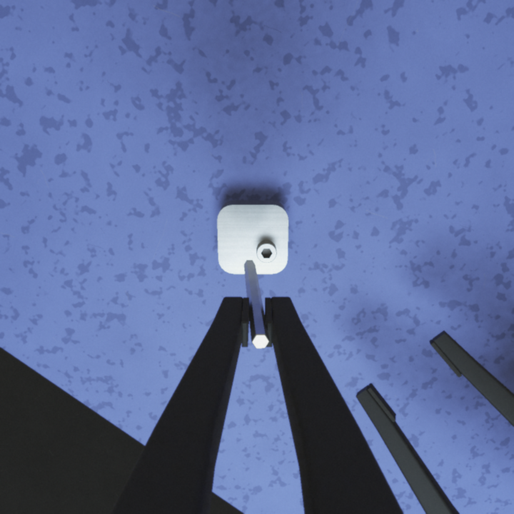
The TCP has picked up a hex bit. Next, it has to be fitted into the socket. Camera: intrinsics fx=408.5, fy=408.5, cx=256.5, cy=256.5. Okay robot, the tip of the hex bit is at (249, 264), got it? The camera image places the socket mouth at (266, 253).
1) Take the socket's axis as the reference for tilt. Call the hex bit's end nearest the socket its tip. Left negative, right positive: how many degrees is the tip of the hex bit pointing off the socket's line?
-4°

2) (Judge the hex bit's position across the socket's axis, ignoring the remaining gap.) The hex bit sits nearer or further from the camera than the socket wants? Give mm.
Nearer, 2 mm.

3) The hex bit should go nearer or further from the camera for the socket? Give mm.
Further, 2 mm.

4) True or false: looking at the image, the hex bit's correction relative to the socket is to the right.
True

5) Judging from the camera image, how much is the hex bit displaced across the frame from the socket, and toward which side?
9 mm toward the left

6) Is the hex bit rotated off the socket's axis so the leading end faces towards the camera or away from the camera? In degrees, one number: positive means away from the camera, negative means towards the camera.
0
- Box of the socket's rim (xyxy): [261, 248, 272, 258]
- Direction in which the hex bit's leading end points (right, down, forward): [-0.06, -0.30, 0.95]
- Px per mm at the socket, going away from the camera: 1.8
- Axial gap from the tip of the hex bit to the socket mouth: 23 mm
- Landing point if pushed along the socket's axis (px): (250, 250)
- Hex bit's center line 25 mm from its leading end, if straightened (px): (248, 283)
